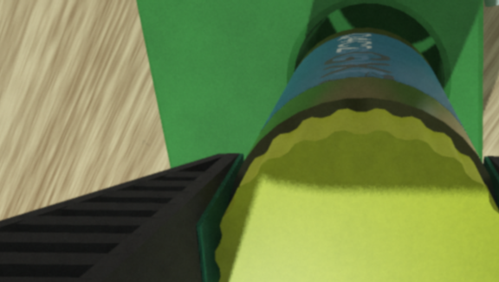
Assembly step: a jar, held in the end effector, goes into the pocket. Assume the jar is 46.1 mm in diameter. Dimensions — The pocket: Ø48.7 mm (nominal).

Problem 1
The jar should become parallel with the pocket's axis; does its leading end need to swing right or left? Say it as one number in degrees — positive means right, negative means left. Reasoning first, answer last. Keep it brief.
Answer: Leading end at x=364, y=104
50 mm back along its center line: x=363, y=154
If it were straight, that would be at x=348, y=154
The difference has a component of 15.3 px right
At about 4.27 px/mm, that's 15.3 / 4.27 = 3.6 mm
Its tail end leans asin(3.6 / 50) = 4° that way, so its leading end points left
Answer: 4
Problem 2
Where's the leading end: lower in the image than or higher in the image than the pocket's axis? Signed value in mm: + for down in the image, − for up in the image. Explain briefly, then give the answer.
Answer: Leading end at x=364, y=104, pocket at x=368, y=83
Gap along the axis ≈ 9.0 mm
Pushed straight in, it lands at x=366, y=97
Its miss has a component of 13.9 px down in the image
Scale that way ≈ 3.1 px/mm
Offset = 13.9 / 3.1 = 4.5 mm
Answer: 4.5
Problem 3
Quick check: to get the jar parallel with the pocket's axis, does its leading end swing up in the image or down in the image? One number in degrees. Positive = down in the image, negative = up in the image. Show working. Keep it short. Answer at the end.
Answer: Leading end at x=364, y=104
50 mm back along its center line: x=363, y=154
If it were straight, that would be at x=348, y=154
The difference has a component of 0.2 px down in the image
At about 4.08 px/mm, that's 0.2 / 4.08 = 0.0 mm
Its tail end leans asin(0.0 / 50) = 0° that way
Answer: 0
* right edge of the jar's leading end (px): x=432, y=104
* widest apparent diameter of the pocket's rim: 153 px
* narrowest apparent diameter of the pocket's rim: 151 px
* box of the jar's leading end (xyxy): [296, 34, 432, 168]
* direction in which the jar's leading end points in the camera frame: [0.01, -0.39, 0.92]
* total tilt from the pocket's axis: 4°
